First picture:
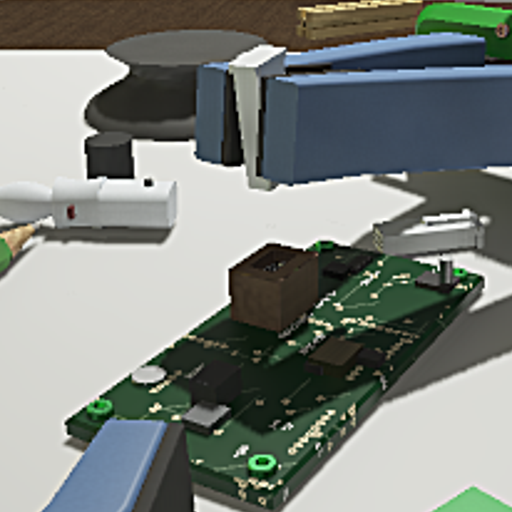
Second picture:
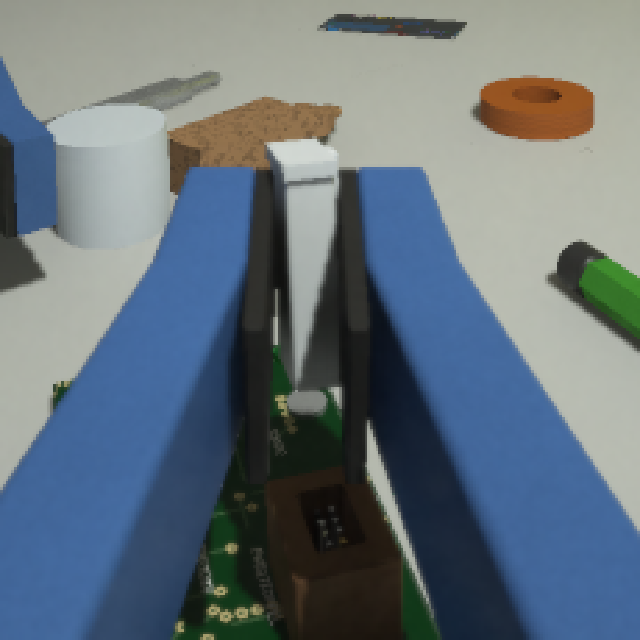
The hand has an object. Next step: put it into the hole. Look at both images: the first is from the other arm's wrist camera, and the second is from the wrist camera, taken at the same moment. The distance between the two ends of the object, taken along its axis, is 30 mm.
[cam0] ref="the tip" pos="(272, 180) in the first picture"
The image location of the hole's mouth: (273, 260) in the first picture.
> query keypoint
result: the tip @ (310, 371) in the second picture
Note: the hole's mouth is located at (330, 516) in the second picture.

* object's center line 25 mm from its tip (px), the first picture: (260, 77)
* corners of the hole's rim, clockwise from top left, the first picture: (248, 266), (273, 249), (298, 254), (273, 272)
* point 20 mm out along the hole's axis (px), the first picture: (271, 181)
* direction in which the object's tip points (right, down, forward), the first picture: [0.04, 0.87, 0.49]
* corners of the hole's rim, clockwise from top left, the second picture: (295, 492), (343, 482), (367, 542), (315, 553)
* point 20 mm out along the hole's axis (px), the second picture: (325, 386)
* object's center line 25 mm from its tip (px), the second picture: (301, 188)
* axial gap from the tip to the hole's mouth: 21.1 mm
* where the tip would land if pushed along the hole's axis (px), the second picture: (315, 507)
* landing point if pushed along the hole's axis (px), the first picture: (274, 265)
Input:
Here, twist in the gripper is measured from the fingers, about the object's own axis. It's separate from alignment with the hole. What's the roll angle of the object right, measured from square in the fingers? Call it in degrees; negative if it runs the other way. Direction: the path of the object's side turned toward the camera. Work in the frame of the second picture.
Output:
12
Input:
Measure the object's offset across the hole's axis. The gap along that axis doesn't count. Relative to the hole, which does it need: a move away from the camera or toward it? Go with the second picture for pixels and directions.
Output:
toward
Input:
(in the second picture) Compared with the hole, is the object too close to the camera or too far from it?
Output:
Too far
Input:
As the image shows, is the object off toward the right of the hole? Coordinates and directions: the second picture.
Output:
No
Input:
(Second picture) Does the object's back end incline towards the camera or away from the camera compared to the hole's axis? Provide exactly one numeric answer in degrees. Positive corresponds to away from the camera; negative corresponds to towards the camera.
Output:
8
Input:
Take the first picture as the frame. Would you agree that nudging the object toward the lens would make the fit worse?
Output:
Yes
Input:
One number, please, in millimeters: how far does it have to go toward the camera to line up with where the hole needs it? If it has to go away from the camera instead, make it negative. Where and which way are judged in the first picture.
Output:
-2.6 mm
